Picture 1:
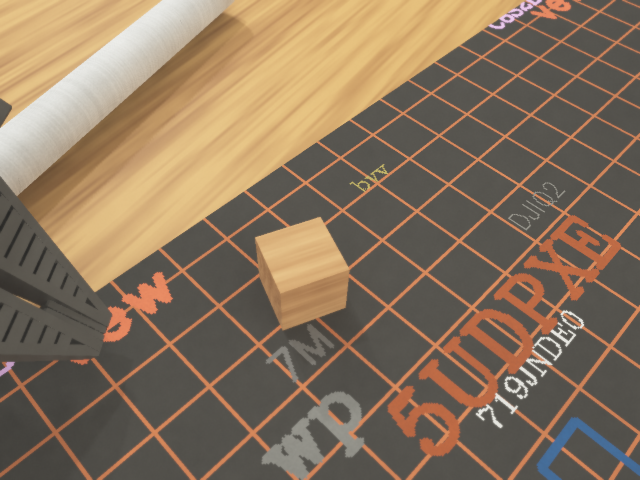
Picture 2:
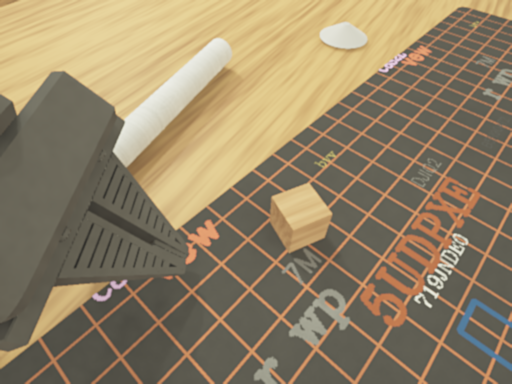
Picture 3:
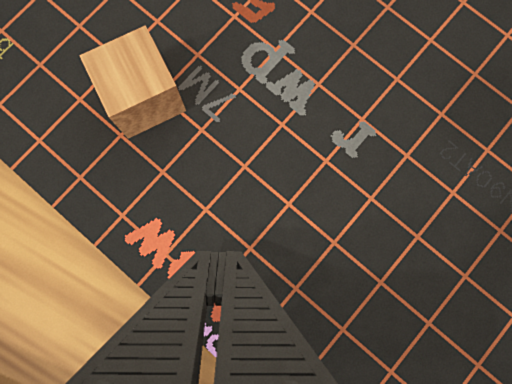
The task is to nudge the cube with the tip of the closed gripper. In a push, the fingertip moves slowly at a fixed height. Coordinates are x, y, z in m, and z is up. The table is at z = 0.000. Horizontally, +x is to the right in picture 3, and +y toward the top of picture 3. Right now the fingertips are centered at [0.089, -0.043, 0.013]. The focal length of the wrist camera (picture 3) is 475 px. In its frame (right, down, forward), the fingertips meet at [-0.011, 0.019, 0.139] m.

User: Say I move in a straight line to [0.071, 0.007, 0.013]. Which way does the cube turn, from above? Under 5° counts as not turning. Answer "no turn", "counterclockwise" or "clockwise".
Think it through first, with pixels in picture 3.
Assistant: The push goes from [219, 256] to [164, 94].
In picture 3, it goes mostly up.
The center of mass is at [136, 85].
The push's line passes right of the center of mass.
Pushing up, right of the center of mass, turns it counterclockwise.
Answer: counterclockwise
